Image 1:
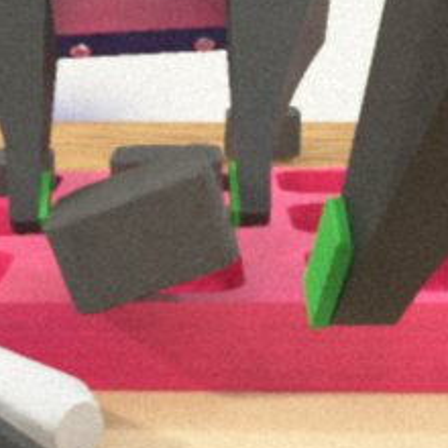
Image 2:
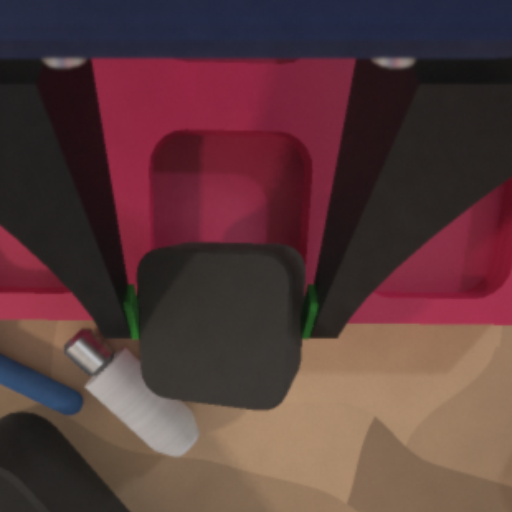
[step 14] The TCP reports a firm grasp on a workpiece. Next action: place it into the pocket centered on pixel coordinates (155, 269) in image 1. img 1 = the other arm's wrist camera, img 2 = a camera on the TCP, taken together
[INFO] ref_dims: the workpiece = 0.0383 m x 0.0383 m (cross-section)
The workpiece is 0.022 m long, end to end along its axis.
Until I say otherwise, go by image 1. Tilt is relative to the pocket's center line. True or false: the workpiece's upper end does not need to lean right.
false

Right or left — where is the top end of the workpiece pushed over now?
It is pushed over to the left.

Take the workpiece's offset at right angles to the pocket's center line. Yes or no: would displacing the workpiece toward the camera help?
No

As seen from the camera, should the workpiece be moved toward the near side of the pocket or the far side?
far

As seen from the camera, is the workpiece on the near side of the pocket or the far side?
near

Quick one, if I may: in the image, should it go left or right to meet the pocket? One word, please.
left

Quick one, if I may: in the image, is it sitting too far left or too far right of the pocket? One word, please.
right

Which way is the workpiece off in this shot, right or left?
It's off to the right.
